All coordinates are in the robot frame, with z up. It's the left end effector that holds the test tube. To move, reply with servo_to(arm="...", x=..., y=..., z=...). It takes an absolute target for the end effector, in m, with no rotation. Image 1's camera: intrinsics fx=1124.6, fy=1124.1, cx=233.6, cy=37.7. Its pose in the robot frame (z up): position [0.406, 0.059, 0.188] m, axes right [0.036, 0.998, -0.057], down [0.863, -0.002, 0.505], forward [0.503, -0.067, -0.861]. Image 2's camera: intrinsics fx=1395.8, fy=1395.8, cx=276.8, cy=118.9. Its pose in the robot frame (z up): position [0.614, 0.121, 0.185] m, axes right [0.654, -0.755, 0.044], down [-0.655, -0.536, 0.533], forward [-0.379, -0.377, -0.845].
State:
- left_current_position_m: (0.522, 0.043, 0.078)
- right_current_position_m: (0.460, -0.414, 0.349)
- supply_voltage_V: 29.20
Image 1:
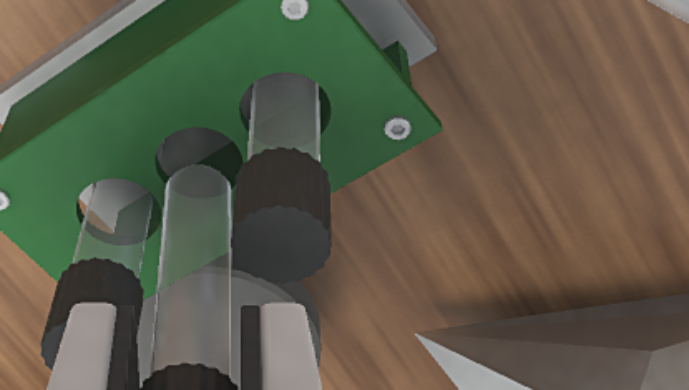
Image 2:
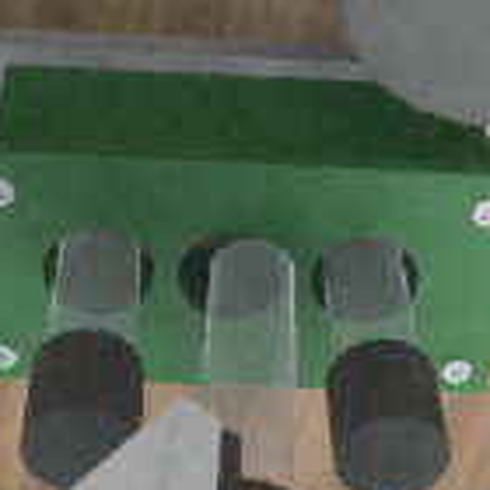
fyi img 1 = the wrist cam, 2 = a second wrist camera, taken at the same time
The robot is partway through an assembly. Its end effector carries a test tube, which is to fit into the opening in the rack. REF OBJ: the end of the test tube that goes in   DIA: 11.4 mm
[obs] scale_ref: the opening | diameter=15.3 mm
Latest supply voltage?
29.20 V
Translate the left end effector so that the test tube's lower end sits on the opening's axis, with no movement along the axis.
servo_to(arm="left", x=0.518, y=0.043, z=0.078)
